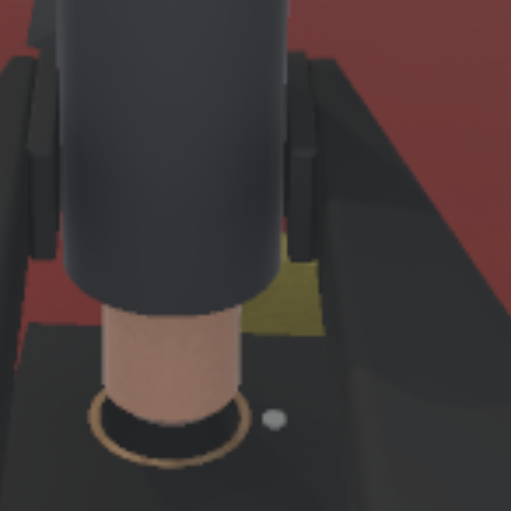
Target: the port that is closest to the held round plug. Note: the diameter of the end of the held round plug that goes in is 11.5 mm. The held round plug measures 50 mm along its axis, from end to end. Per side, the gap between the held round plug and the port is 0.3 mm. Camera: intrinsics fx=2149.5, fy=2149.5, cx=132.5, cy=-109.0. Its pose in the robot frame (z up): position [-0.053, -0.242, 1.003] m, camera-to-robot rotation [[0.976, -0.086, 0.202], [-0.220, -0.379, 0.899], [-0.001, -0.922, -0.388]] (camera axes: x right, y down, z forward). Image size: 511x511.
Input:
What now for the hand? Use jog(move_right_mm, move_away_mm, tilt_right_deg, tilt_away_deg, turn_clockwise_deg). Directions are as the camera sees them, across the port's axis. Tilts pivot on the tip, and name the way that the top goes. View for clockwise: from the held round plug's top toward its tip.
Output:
jog(-0.1, 0.0, 0, 0, 0)

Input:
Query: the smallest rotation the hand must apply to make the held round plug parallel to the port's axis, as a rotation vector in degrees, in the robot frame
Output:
[0, 0, 0]

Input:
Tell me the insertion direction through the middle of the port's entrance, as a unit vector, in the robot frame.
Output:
[0.00, 0.00, -1.00]
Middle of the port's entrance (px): (169, 415)
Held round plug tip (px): (171, 396)
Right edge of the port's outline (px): (240, 416)
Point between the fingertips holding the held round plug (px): (172, 101)
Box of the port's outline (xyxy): [98, 373, 240, 460]
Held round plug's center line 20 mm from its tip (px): (172, 191)
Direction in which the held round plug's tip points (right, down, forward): [0.00, 0.92, 0.39]
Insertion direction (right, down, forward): [0.00, 0.92, 0.39]
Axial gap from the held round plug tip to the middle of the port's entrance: 2.0 mm
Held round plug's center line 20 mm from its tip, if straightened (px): (172, 191)
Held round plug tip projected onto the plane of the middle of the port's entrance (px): (171, 416)
